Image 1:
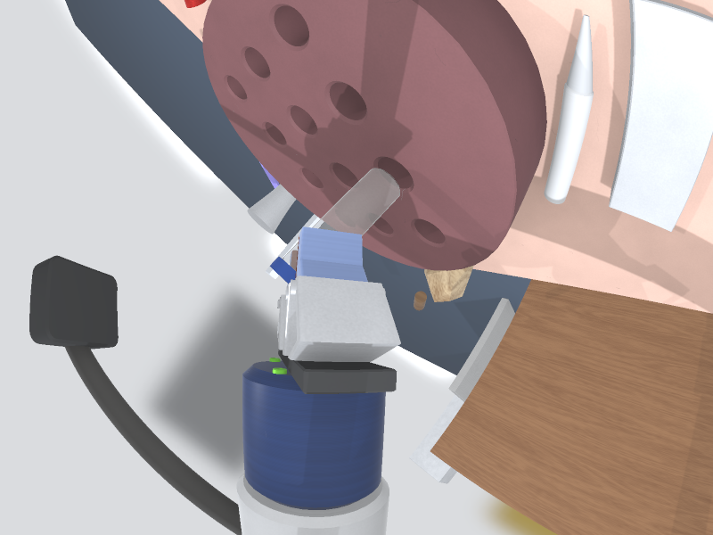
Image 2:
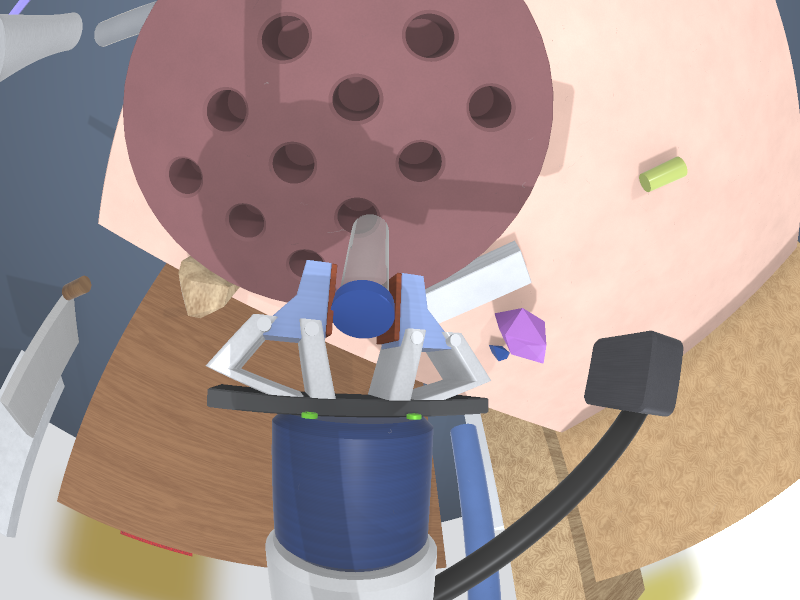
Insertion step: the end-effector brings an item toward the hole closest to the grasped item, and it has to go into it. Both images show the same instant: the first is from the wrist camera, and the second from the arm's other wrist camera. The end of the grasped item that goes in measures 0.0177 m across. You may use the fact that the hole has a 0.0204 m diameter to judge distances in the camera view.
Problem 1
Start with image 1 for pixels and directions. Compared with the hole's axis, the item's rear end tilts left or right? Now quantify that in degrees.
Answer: Left, 3.7°
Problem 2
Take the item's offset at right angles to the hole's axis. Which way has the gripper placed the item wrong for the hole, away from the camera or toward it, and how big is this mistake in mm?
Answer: Toward the camera, 6.8 mm.
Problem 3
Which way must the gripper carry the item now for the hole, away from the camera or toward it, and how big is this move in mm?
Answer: Away from the camera, 6.8 mm.
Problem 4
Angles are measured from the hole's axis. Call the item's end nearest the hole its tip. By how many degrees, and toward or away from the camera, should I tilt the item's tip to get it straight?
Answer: 3.4 degrees, away from the camera.
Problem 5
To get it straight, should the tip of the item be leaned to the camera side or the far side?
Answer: Lean it 3.4° to the far side.
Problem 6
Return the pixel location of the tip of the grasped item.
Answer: (386, 182)
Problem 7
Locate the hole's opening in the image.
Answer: (393, 175)
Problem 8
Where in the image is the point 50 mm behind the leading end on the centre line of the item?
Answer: (309, 261)
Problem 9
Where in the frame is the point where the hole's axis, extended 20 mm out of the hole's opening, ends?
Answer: (369, 203)
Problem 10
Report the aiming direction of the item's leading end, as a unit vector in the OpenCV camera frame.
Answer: [0.66, -0.73, 0.20]
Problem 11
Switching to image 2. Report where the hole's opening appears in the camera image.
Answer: (357, 218)
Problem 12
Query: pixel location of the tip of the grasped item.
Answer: (370, 230)
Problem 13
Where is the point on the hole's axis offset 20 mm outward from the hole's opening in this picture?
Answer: (355, 239)
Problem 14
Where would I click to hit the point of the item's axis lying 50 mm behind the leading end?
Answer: (364, 292)
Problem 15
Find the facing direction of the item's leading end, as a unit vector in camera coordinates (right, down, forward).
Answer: [-0.03, -0.62, 0.78]
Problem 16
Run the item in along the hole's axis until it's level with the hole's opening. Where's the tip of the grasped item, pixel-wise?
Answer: (370, 220)
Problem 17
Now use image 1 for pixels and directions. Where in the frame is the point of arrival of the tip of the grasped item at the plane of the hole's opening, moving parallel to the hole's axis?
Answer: (397, 168)
